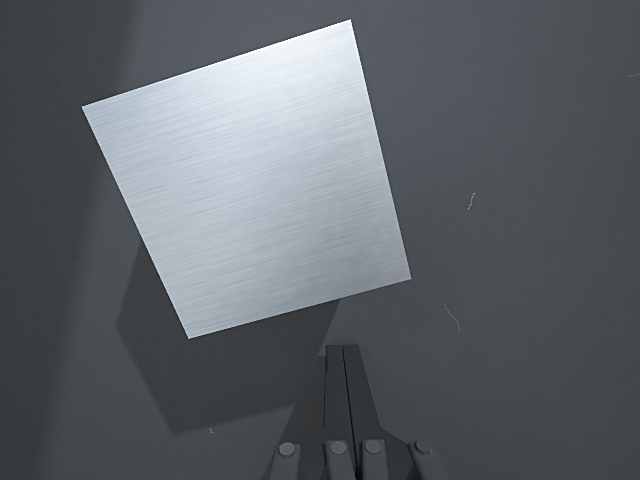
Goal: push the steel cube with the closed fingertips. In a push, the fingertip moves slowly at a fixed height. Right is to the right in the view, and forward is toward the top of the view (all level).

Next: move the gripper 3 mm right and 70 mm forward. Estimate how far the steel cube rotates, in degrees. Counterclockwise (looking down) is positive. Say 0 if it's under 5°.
11

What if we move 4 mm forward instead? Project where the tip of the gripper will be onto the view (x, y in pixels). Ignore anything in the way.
[342, 352]
